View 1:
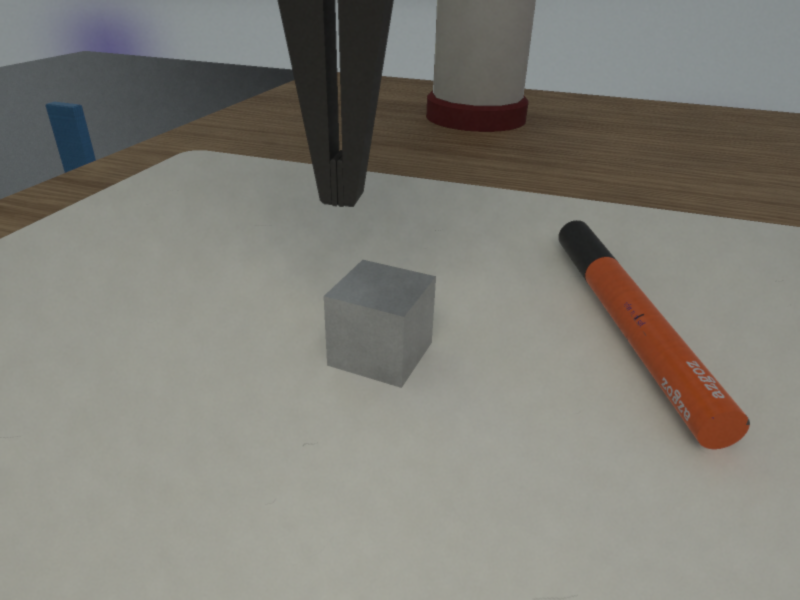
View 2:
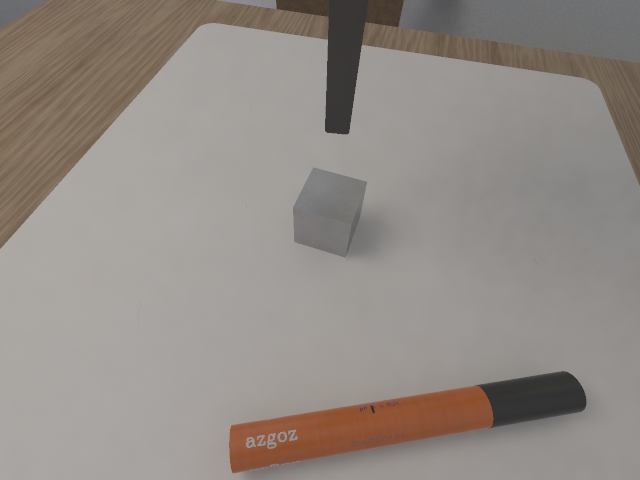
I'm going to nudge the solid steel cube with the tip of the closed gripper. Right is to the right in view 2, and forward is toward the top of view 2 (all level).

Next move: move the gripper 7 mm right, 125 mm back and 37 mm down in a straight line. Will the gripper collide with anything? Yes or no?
No
